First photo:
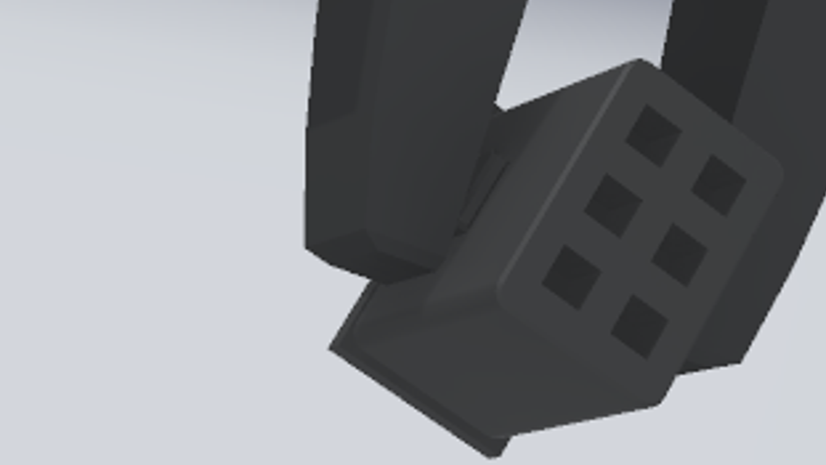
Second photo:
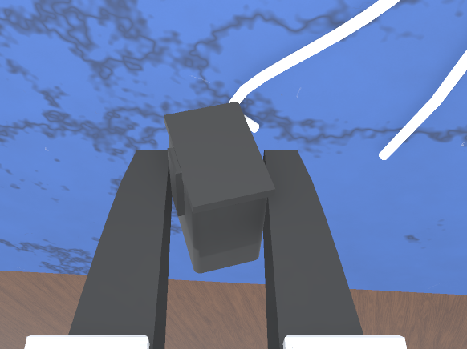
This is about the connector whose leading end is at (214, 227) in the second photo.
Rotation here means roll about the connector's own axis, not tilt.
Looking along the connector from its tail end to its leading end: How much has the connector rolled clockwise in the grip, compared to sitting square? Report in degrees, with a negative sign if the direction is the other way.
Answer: -16

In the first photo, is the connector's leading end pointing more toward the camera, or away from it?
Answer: Toward

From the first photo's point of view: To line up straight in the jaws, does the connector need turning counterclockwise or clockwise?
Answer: Counterclockwise

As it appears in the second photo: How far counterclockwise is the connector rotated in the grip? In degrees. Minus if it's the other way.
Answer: 16

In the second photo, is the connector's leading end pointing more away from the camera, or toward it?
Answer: Away

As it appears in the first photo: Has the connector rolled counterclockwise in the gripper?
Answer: No
